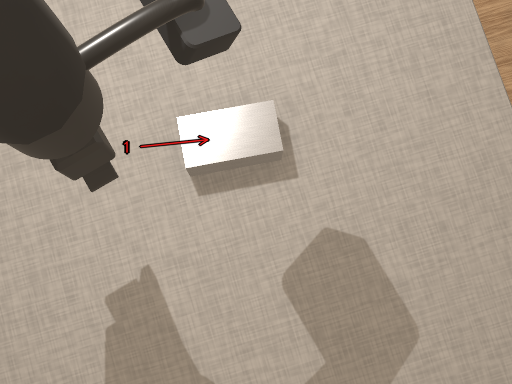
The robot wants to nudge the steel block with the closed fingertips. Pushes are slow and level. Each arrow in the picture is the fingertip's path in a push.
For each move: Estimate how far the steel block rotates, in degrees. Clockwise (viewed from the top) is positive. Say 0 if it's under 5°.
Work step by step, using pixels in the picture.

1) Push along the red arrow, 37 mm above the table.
Center of mass: (230, 139)
Path: (140, 146) to (207, 139)
Looking along the push, its line passes 1 mm right of the center of mass.
That leaves almost no lever to turn it.
Answer: 0
